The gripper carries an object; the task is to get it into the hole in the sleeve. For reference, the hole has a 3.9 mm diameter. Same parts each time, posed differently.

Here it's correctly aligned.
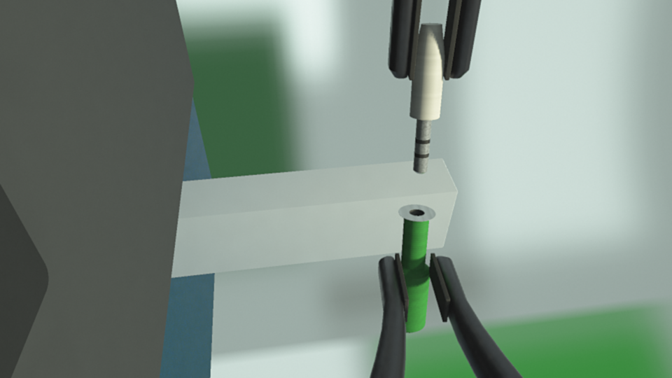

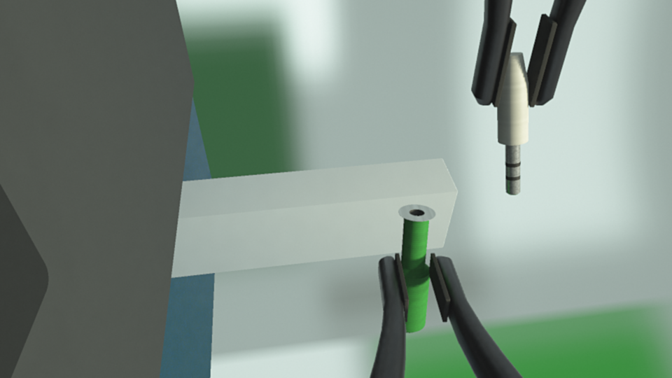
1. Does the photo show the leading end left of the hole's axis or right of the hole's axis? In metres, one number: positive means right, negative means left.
0.0226
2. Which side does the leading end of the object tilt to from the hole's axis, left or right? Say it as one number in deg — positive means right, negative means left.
9
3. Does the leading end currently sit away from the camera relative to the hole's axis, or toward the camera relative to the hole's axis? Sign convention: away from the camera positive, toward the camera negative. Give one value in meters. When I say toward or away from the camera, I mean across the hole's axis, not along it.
0.0076
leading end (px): (513, 193)
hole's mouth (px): (416, 212)

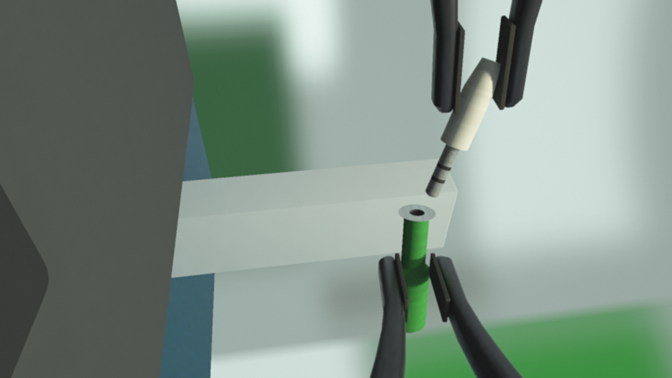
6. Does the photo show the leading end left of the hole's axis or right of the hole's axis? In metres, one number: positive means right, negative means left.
0.0031
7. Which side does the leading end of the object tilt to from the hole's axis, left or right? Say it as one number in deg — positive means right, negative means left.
-18
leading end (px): (430, 195)
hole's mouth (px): (416, 212)

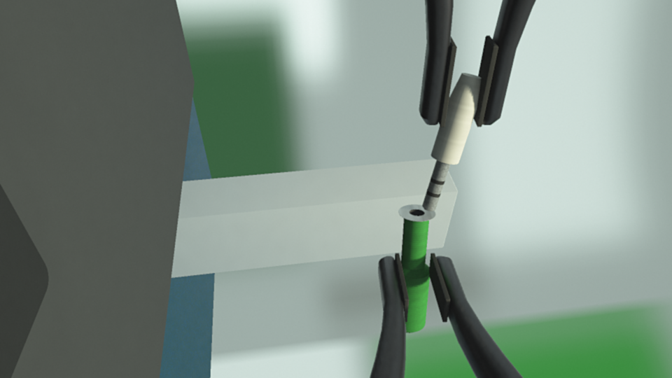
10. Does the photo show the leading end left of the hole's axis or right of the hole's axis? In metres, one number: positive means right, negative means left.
0.0027
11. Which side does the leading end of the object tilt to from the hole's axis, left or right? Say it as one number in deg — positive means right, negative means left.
-12
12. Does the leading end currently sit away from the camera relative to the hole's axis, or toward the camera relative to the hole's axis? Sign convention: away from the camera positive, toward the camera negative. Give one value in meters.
0.0009
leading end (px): (428, 209)
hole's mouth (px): (416, 212)

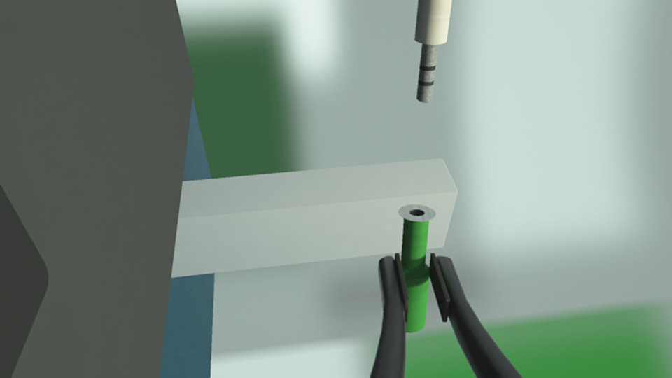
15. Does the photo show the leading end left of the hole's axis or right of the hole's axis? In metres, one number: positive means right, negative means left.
-0.0004
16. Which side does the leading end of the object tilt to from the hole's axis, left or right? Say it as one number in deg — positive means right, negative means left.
-2
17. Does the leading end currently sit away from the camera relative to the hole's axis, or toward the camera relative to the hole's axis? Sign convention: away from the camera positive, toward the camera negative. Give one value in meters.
0.0016
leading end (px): (423, 100)
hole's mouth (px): (416, 212)

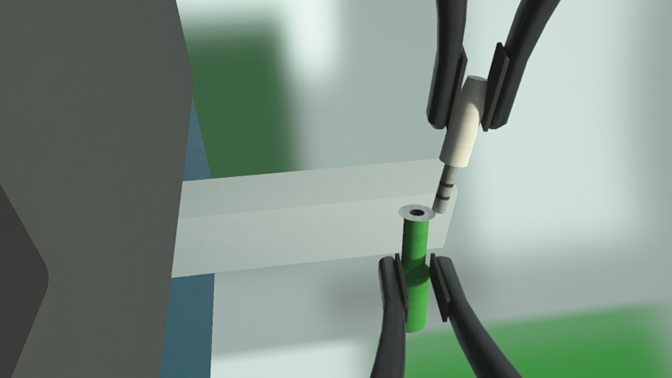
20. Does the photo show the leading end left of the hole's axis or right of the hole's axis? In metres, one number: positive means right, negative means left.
0.0052
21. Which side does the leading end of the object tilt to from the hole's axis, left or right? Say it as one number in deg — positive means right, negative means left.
-10
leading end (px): (438, 211)
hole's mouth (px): (416, 212)

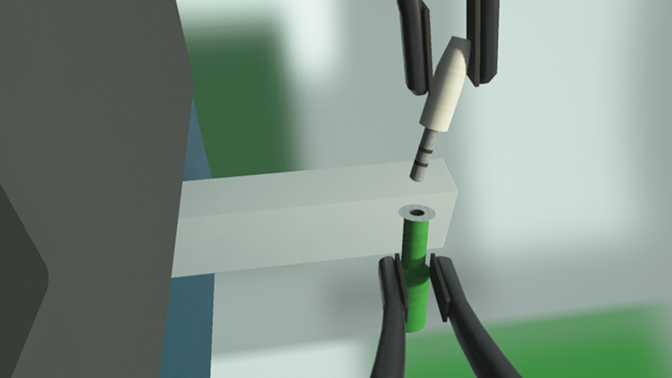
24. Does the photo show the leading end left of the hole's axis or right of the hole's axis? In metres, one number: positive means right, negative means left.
-0.0010
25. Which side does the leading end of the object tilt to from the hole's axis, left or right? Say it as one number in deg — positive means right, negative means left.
-13
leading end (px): (415, 179)
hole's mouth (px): (416, 212)

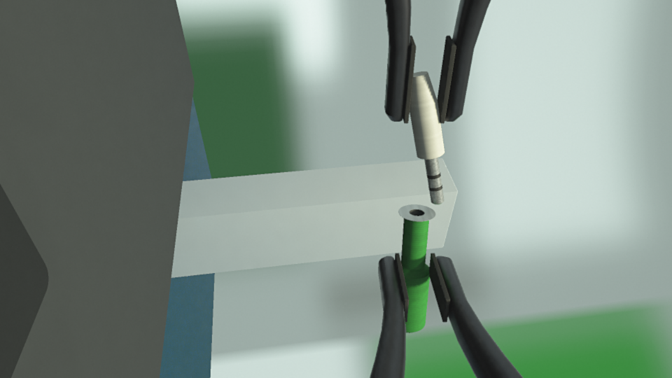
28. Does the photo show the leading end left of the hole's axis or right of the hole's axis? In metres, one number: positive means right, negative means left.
0.0051
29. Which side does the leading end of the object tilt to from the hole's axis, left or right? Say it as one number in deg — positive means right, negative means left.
12
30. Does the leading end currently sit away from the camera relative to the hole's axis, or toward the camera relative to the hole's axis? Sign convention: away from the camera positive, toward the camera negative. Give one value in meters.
0.0062
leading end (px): (437, 202)
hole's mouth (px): (416, 212)
